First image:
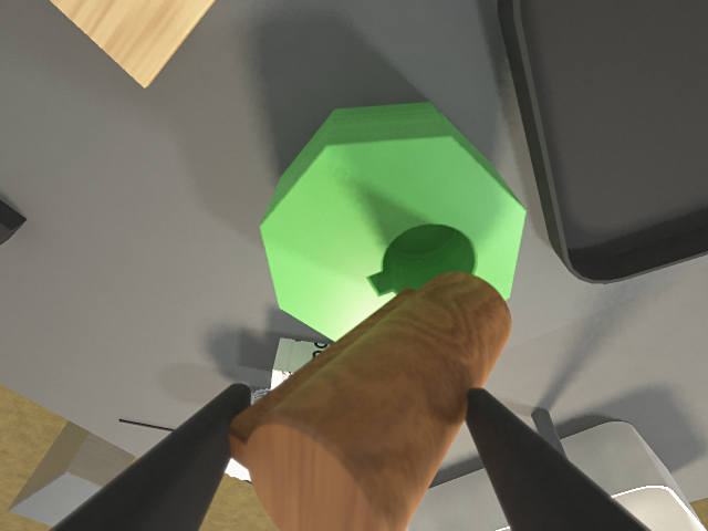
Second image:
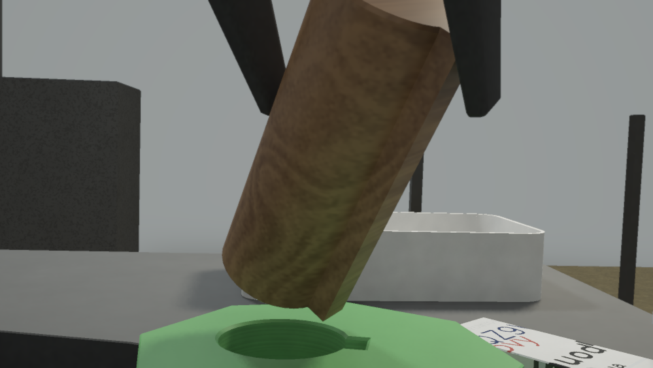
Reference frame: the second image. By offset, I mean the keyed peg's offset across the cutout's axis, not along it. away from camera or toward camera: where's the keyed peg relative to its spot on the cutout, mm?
away from camera, 18.2 mm
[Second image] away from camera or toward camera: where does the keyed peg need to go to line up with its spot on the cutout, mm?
toward camera, 18.2 mm
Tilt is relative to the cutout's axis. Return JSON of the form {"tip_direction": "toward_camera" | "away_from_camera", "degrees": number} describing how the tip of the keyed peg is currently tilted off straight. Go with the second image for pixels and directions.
{"tip_direction": "away_from_camera", "degrees": 31.3}
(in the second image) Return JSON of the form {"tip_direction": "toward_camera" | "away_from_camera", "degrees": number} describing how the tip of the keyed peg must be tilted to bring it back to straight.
{"tip_direction": "toward_camera", "degrees": 31.3}
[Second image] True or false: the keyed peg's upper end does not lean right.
false
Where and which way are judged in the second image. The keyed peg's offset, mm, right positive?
-2.4 mm
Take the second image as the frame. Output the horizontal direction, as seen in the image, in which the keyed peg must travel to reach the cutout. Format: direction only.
right
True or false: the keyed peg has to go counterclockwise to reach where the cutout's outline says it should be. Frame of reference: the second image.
True.
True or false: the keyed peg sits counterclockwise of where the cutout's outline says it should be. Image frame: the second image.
False.
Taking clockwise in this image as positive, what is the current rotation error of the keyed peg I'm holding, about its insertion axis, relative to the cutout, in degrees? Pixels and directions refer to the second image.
+27.0°
